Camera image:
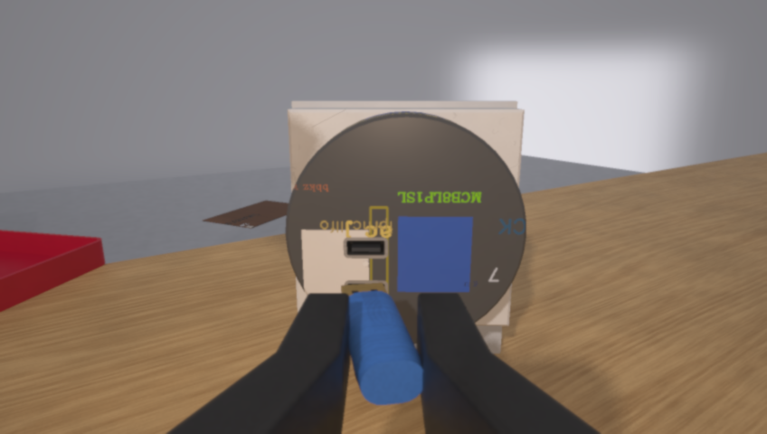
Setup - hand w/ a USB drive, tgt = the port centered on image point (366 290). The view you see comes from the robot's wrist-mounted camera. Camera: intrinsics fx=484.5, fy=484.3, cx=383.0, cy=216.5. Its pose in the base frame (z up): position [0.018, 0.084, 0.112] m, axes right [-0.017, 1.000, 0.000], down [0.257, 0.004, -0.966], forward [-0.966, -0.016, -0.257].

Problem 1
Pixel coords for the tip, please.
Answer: (362, 290)

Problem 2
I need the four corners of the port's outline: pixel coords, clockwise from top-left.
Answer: (347, 283), (384, 283), (384, 297), (347, 297)

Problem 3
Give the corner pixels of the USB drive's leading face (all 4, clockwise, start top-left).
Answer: (340, 284), (382, 282), (382, 296), (341, 299)

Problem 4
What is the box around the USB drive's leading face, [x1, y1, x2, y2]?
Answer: [340, 282, 382, 299]

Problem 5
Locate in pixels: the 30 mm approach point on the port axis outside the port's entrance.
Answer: (360, 333)

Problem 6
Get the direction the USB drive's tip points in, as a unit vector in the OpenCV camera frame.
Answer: [-0.17, -0.25, 0.95]

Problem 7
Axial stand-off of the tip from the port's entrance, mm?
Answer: 25.1 mm

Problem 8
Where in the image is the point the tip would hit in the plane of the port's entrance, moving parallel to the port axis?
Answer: (366, 260)

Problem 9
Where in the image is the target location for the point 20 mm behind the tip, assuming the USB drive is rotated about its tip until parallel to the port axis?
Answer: (357, 323)

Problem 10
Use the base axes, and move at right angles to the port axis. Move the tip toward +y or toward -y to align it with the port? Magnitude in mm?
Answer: 0.2 mm -y

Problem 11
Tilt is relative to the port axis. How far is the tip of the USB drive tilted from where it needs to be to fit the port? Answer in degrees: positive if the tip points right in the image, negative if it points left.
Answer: -11°

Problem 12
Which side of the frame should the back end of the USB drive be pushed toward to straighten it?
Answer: Left

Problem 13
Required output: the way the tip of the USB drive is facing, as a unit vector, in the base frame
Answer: [-0.98, -0.19, -0.01]

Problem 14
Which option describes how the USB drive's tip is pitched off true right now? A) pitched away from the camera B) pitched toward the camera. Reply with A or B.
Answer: A

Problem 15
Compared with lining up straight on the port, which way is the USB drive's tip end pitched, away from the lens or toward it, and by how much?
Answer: Away from the lens, 2°

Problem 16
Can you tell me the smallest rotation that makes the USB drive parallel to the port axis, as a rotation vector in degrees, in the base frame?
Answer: [0, 0, -11]

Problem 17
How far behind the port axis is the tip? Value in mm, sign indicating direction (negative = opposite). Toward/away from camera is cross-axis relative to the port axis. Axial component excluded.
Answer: -10.7

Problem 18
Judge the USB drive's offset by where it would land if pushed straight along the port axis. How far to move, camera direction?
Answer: 10.7 mm away from the camera.

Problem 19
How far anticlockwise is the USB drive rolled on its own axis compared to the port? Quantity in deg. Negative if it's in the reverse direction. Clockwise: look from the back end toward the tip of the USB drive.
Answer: 0
